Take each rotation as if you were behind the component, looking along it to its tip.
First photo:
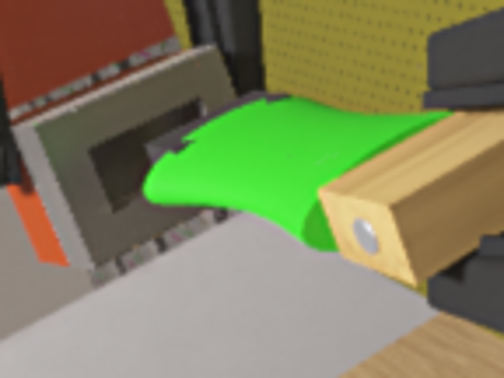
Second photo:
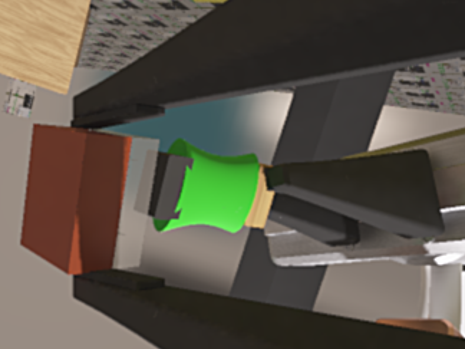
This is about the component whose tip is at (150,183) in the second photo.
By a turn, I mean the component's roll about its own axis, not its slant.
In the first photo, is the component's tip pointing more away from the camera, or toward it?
away
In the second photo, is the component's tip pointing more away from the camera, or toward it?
toward
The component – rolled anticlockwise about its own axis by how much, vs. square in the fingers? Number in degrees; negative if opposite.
26
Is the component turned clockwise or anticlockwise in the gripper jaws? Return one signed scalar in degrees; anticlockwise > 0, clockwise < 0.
26
